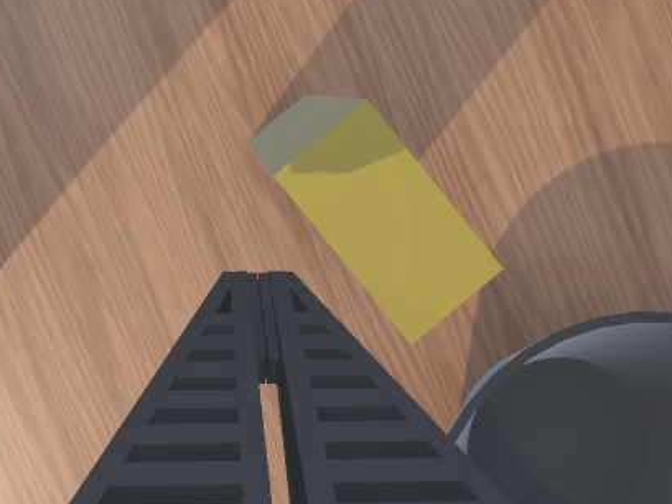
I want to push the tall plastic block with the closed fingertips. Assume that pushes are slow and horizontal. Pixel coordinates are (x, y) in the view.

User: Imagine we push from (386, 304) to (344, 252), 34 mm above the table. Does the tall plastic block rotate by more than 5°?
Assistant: Yes.

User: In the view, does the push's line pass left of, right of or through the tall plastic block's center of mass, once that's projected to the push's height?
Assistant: Left of it

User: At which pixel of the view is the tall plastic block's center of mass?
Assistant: (345, 190)

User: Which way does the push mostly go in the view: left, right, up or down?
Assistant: up
